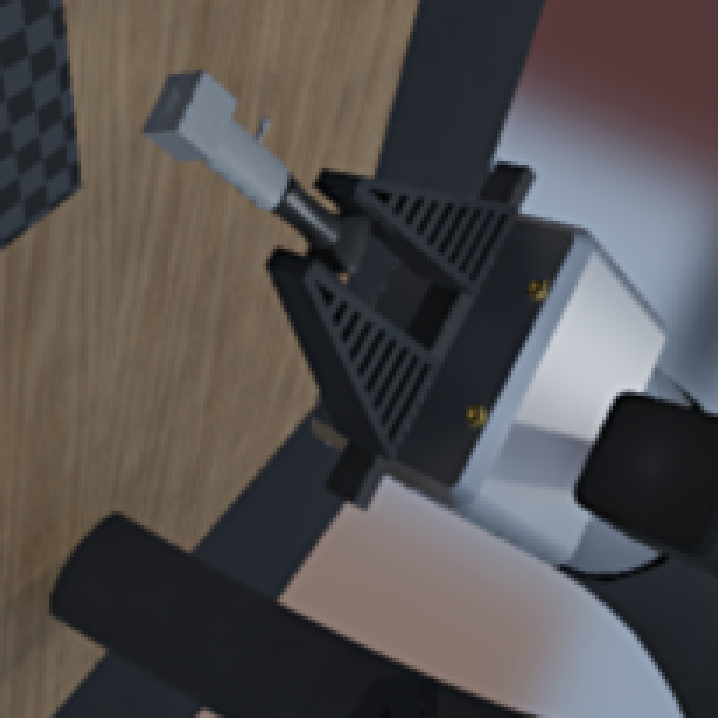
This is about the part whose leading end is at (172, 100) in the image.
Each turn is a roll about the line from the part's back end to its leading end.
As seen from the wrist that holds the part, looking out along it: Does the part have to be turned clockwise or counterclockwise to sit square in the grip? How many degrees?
14° counterclockwise

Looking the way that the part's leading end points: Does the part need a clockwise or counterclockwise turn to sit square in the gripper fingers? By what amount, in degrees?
14° counterclockwise

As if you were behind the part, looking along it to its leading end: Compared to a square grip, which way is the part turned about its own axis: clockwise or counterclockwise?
clockwise

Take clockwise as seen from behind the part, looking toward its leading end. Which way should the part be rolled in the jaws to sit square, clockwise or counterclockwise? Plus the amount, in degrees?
14° counterclockwise
